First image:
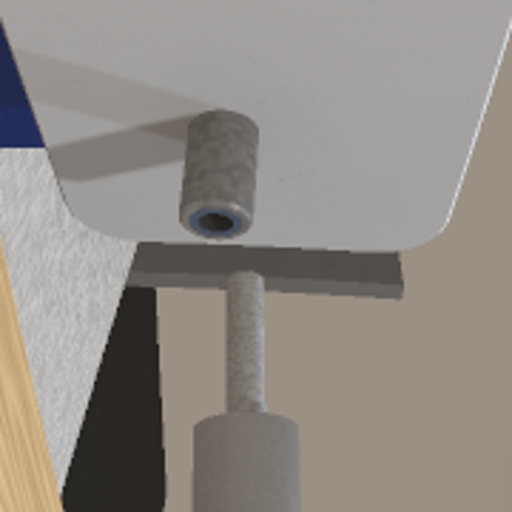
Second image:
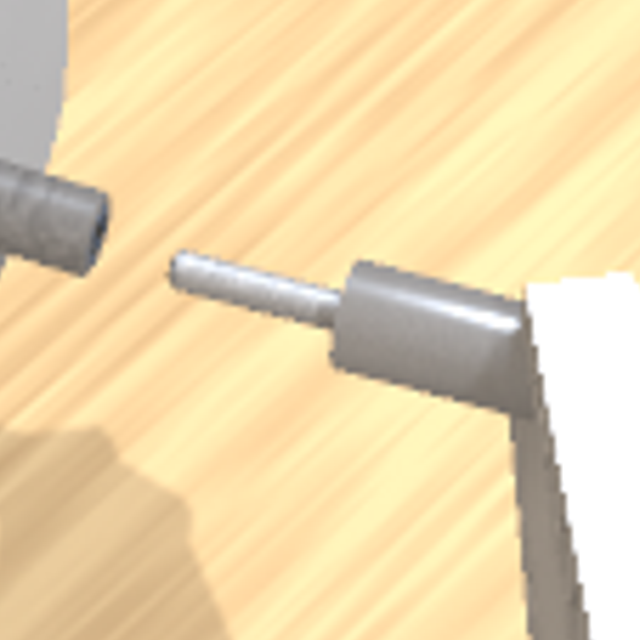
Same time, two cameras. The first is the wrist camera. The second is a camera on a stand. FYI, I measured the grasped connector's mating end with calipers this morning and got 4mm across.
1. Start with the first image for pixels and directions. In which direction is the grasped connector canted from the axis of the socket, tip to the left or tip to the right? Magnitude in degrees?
Left, 4°
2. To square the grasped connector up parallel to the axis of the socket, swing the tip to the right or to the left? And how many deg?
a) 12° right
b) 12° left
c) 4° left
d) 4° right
d
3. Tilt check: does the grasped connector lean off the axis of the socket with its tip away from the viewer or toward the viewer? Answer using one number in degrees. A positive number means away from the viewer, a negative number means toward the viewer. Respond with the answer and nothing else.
1
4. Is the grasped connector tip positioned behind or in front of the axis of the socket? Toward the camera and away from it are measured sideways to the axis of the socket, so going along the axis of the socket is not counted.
In front
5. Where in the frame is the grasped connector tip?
[244, 275]
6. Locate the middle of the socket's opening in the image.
[215, 222]
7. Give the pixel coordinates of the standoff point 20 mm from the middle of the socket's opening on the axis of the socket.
[202, 378]
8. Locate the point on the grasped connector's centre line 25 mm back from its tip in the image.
[246, 496]
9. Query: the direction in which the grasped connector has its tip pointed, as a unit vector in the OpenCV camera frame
[0.00, -0.97, 0.26]
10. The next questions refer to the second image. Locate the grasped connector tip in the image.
[172, 268]
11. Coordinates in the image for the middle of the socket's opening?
[98, 235]
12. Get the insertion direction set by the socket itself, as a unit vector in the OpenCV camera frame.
[-0.94, -0.24, 0.23]
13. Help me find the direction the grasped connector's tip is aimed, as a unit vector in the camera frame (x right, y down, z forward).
[-0.94, -0.19, 0.28]
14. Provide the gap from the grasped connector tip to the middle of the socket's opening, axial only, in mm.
9.2 mm
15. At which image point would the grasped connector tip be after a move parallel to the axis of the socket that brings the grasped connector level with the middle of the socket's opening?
[85, 241]
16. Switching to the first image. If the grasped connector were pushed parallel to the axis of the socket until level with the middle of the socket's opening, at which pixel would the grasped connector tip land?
[249, 205]
